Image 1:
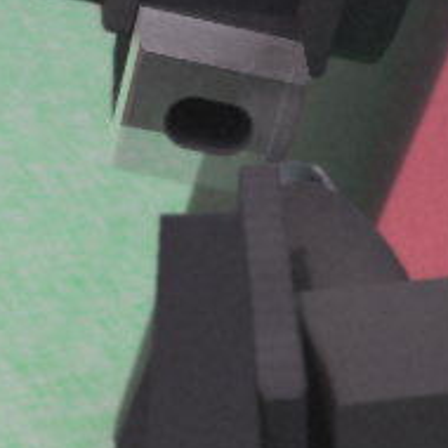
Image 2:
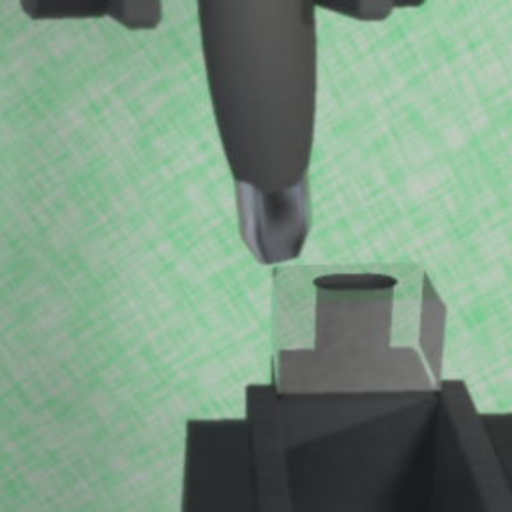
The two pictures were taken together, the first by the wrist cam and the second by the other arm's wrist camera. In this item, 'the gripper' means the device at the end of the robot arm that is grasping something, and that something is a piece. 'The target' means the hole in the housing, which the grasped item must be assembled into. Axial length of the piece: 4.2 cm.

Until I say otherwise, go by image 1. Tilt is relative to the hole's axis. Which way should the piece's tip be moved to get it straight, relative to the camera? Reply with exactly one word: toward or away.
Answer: toward
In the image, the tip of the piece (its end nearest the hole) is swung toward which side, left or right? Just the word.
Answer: left
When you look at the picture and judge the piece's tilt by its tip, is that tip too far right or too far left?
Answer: The tip is too far left.
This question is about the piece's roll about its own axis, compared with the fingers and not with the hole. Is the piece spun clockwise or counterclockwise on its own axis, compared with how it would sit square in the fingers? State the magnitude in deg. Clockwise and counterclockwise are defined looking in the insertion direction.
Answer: 0°
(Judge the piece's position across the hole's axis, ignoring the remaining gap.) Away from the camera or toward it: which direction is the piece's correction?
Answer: Toward the camera.
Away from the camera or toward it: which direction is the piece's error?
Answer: Away from the camera.
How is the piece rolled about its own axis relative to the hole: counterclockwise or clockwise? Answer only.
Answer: counterclockwise
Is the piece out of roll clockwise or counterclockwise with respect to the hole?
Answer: counterclockwise
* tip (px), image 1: (281, 175)
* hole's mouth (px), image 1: (208, 126)
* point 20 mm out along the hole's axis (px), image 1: (221, 268)
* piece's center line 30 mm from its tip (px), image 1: (389, 370)
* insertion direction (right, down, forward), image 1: [-0.05, -0.57, 0.82]
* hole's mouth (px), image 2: (355, 281)
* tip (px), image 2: (278, 256)
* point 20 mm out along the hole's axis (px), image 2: (366, 5)
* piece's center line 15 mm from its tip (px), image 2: (261, 63)
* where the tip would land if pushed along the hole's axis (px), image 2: (278, 276)
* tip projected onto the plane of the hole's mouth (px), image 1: (279, 165)
